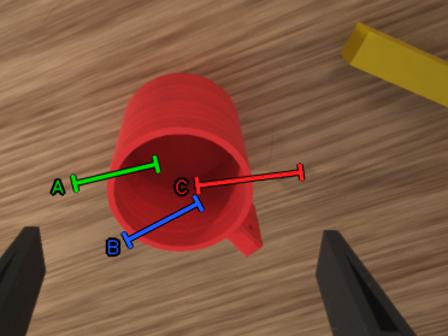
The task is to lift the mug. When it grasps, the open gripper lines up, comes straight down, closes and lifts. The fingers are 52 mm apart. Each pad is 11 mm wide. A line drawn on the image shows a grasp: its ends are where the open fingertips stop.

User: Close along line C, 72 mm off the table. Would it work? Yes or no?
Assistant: Yes
